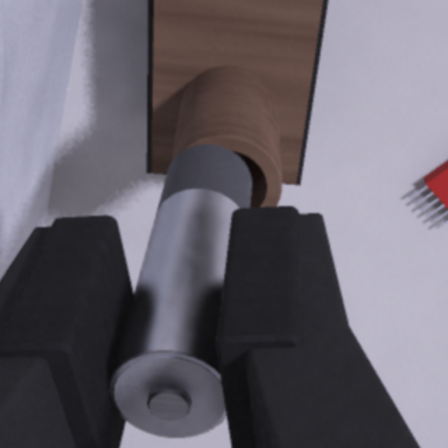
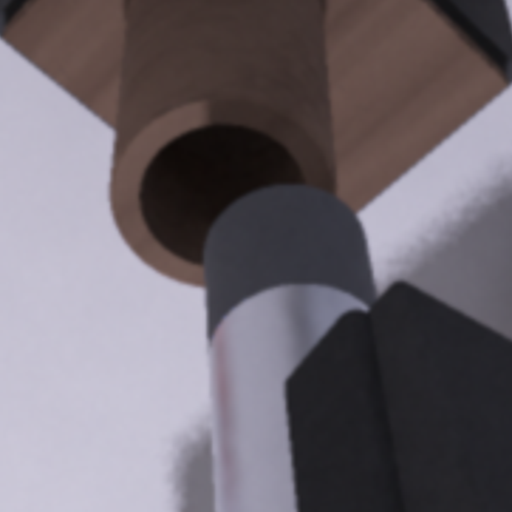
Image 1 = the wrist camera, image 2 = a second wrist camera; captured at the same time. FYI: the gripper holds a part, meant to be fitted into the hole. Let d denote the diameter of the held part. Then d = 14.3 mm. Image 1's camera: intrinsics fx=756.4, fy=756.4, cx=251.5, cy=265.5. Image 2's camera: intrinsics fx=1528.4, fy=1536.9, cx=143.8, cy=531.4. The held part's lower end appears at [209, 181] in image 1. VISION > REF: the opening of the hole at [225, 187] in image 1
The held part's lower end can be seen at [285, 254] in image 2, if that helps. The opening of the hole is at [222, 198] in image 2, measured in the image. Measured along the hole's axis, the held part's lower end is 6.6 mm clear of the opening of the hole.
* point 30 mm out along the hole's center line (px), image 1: [219, 293]
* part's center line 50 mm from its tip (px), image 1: [170, 398]
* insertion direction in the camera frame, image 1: [0.00, -0.60, 0.80]
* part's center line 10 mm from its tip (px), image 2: [293, 323]
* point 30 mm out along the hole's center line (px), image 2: [220, 421]
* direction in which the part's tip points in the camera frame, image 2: [0.00, -0.70, 0.72]
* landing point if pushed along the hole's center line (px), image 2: [283, 211]
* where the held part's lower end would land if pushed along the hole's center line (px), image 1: [211, 162]

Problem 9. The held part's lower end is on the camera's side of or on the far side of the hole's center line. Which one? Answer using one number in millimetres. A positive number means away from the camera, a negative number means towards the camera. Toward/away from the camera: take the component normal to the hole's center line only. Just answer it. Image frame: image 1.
-4.9

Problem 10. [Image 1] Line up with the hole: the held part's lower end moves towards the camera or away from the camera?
away

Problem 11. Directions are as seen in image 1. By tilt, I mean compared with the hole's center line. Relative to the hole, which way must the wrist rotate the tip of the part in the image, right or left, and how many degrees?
Left, 2.6 degrees

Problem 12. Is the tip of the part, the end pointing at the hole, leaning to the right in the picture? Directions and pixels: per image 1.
Yes

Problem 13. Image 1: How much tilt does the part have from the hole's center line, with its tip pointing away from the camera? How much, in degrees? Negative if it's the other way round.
0.9

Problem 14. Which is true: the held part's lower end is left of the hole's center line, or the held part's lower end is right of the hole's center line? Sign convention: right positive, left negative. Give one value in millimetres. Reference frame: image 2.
5.4

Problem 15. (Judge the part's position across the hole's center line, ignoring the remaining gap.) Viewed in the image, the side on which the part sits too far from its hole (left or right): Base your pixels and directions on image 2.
Right
